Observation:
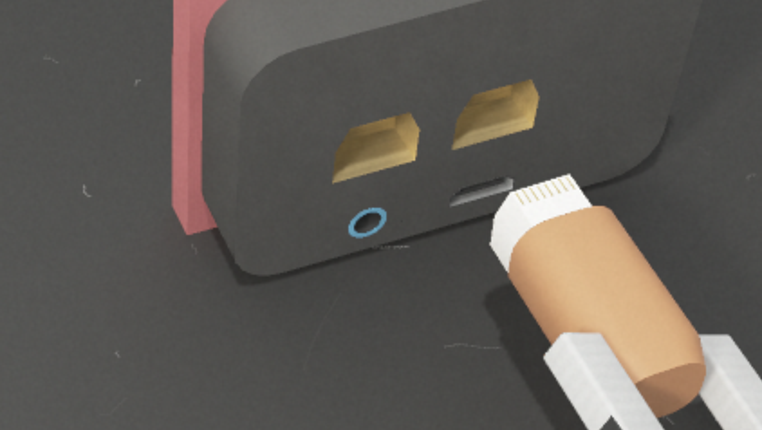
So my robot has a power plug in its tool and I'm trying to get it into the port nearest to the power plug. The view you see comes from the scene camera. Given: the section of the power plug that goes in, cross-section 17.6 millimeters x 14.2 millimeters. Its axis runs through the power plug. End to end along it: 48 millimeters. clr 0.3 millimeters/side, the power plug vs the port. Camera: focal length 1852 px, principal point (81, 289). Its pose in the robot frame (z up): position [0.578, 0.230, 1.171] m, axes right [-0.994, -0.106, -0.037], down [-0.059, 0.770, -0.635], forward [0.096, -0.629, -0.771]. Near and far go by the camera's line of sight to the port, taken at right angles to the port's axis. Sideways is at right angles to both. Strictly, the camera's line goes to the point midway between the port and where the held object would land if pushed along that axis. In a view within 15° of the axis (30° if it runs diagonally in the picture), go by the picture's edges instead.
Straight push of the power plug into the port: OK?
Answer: Not yet. Twist the power plug 2 degrees clockwise, as seen from its back end. Move the power plug 4.1 mm to the right and 2.6 mm further from the camera. Then guide it straight in.
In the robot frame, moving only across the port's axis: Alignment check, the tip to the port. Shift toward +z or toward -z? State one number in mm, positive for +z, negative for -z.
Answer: -0.3
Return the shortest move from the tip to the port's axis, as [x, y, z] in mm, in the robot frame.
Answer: [-4.4, -2.0, -0.3]
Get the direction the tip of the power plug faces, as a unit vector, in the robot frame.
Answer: [0.42, -0.91, 0.00]
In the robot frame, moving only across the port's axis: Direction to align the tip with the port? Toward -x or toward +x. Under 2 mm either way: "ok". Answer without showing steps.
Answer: -x
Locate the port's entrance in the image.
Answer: (497, 113)
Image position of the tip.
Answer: (535, 207)
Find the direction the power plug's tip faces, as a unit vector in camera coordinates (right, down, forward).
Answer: [-0.32, -0.72, 0.61]
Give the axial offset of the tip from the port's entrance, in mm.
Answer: 25.7 mm
